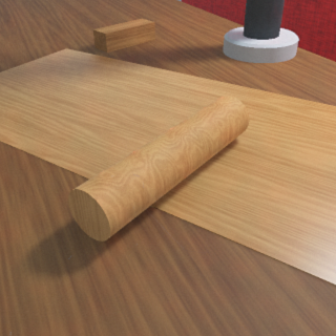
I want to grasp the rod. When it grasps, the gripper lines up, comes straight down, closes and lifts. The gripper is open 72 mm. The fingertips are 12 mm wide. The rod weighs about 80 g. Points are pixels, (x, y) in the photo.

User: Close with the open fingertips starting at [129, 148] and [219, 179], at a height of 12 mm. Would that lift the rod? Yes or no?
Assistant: Yes
